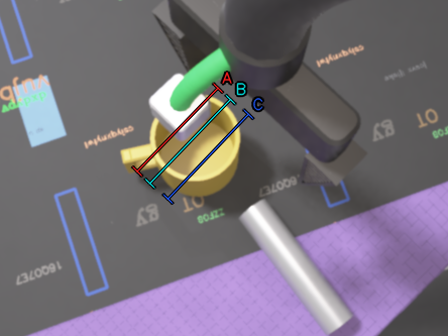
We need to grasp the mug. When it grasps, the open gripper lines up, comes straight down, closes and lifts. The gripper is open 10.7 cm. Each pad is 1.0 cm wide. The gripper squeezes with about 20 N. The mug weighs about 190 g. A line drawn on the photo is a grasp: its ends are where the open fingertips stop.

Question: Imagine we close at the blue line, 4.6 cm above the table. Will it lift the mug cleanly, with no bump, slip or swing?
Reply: Yes.
